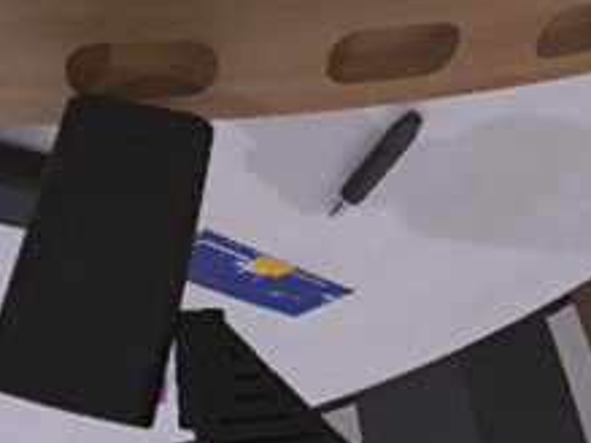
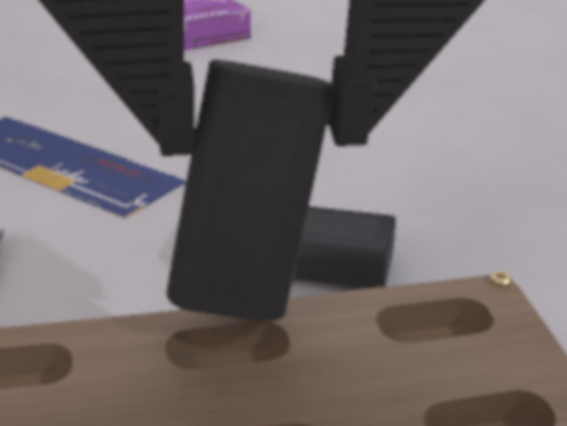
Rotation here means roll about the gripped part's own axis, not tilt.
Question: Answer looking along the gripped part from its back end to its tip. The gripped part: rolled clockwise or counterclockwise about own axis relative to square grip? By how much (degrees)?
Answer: 1.3 degrees counterclockwise
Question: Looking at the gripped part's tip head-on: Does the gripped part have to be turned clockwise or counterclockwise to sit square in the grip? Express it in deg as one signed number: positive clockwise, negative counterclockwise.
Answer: -1.3
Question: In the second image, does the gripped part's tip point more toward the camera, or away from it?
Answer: away
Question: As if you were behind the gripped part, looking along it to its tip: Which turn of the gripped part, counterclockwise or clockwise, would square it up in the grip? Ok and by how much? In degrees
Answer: 1.3 degrees clockwise
